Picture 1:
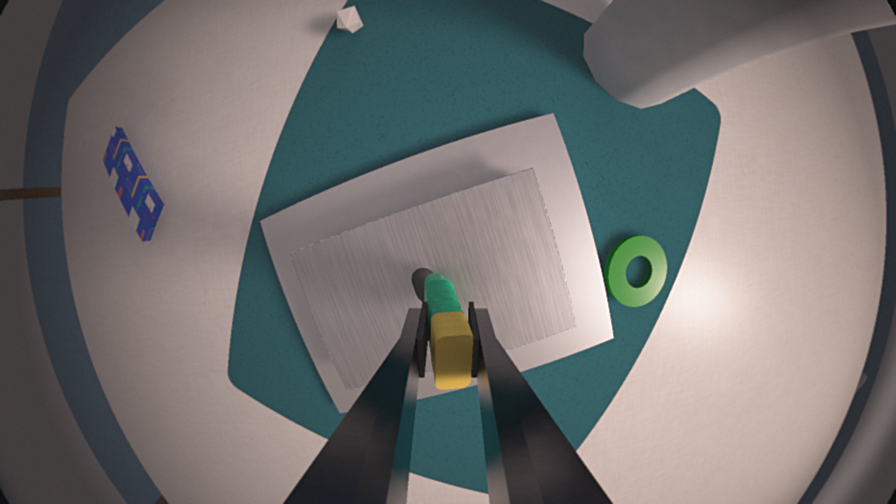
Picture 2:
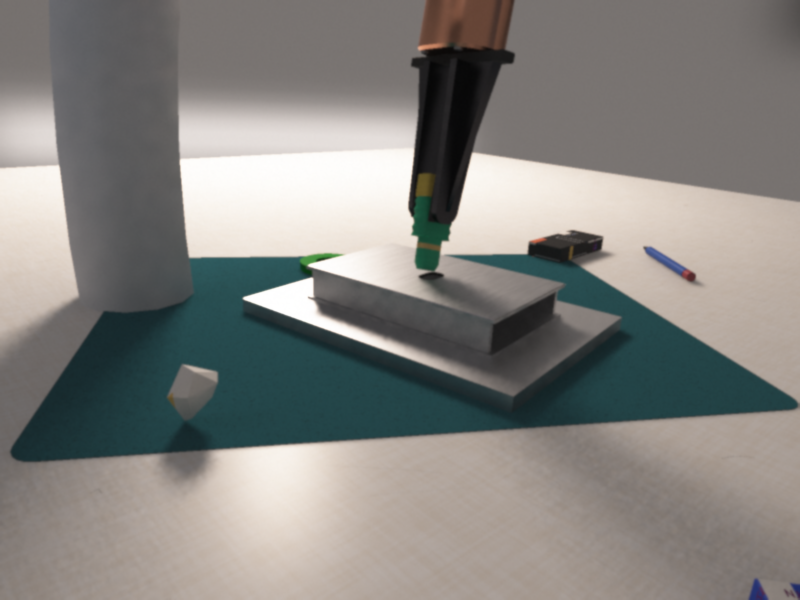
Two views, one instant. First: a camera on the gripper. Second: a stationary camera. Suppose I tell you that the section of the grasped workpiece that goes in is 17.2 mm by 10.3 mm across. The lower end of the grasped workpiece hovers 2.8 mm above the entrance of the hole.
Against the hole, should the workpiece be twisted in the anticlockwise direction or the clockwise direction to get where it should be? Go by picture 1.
anticlockwise
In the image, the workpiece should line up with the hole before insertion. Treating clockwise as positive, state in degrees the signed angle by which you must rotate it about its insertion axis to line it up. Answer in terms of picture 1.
-19.3°
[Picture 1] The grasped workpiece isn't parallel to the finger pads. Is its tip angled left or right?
left
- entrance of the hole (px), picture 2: (431, 275)
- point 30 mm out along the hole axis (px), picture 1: (417, 302)
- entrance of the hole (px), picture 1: (425, 285)
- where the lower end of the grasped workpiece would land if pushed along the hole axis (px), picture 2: (425, 274)
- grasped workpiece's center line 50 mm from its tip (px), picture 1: (449, 346)
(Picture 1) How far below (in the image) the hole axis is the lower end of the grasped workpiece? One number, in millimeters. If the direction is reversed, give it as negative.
-1.4
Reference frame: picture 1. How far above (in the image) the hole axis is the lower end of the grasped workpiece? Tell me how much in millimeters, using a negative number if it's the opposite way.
1.4
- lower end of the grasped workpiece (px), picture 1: (433, 284)
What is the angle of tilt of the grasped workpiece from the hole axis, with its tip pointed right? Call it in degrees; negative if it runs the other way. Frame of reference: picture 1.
-11.9
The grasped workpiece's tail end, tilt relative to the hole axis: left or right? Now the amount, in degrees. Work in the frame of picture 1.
right, 11.9°
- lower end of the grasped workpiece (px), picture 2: (425, 270)
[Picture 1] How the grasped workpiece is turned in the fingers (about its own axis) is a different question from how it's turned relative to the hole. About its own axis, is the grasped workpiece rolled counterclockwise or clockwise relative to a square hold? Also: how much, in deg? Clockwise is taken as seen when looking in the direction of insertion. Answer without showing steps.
clockwise, 1.6°
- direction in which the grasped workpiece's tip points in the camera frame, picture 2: [-0.14, 0.99, 0.02]
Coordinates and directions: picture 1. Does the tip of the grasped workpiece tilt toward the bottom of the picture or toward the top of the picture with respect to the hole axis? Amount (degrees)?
up, 14.9°
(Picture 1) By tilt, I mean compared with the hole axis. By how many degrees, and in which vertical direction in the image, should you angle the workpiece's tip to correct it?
14.9° down
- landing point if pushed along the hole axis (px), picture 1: (434, 283)
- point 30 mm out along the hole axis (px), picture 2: (434, 230)
